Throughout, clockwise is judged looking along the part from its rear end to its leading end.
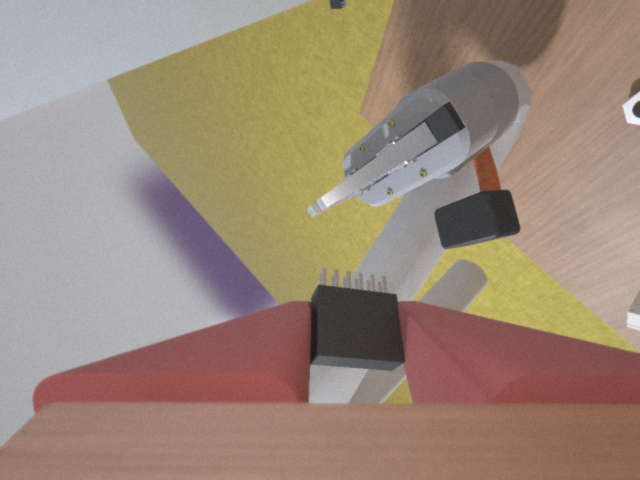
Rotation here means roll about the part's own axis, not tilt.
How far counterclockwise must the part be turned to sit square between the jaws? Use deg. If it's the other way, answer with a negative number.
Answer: 14.1
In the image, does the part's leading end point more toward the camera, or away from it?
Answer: Away
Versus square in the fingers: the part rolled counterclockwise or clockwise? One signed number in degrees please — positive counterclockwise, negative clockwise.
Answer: -14.1
